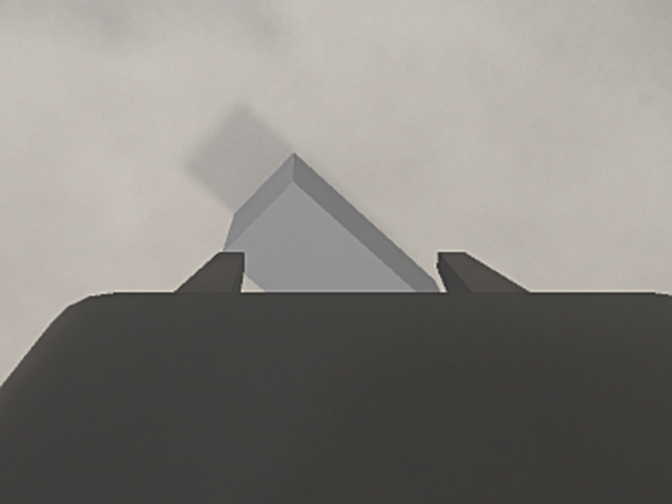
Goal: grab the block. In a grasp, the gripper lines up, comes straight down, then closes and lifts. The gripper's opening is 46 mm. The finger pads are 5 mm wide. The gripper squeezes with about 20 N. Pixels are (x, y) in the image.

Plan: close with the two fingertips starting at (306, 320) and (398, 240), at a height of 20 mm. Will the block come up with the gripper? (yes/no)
yes
